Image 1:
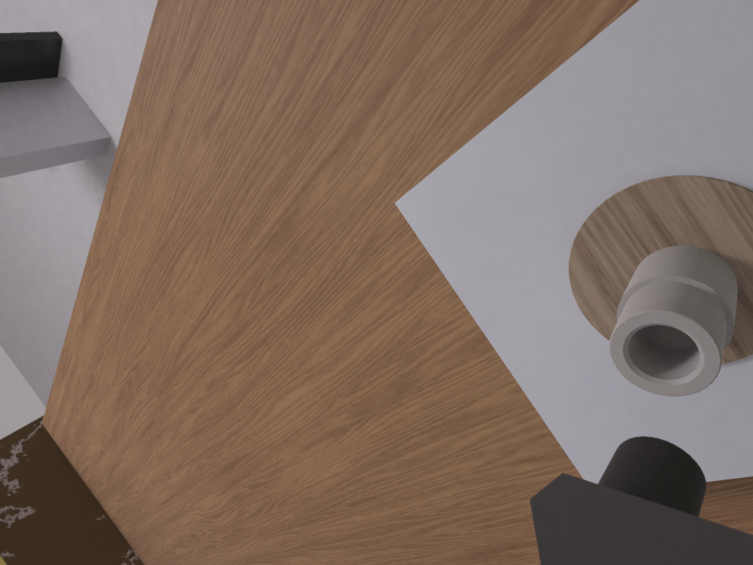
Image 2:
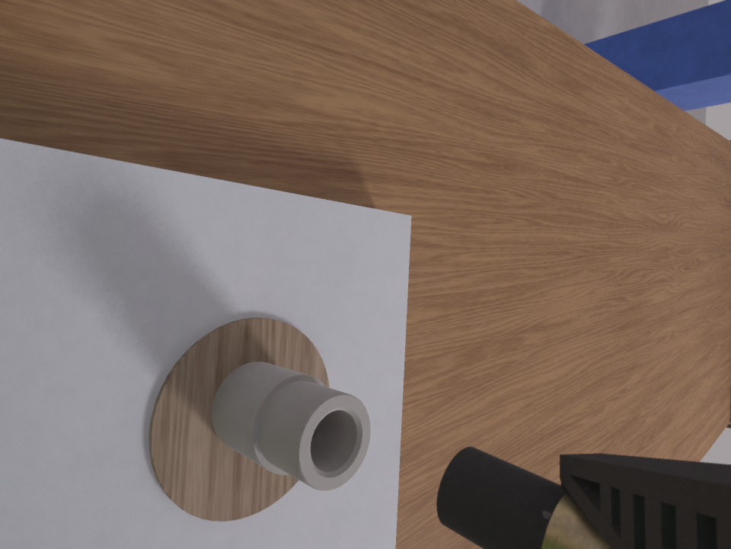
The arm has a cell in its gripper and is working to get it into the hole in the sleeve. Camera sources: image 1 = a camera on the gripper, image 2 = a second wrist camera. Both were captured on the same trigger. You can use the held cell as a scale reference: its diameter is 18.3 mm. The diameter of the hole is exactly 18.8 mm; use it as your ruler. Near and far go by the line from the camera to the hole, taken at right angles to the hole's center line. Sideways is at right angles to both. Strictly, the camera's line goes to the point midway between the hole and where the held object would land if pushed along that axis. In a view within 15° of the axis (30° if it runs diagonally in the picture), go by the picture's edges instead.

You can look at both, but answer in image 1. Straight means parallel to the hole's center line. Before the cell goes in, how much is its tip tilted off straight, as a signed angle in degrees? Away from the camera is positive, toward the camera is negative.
+3°
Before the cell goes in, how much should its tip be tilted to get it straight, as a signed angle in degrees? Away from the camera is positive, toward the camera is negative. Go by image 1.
-3°
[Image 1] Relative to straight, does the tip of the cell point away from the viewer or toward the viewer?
away
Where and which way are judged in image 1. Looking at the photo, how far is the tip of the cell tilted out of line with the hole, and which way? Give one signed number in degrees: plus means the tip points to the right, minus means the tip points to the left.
5°
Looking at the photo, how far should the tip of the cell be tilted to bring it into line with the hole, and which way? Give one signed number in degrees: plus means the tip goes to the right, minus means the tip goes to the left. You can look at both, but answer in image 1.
-5°
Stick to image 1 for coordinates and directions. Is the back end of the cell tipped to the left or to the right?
left
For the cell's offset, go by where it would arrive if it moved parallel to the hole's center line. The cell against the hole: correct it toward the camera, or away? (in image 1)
toward the camera
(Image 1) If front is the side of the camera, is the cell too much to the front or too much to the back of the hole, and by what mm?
Too much to the back, 0.7 mm.
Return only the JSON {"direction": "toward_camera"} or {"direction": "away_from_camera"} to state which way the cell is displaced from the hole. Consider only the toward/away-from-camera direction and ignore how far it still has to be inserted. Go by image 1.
{"direction": "away_from_camera"}
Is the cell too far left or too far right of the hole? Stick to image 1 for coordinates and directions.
right
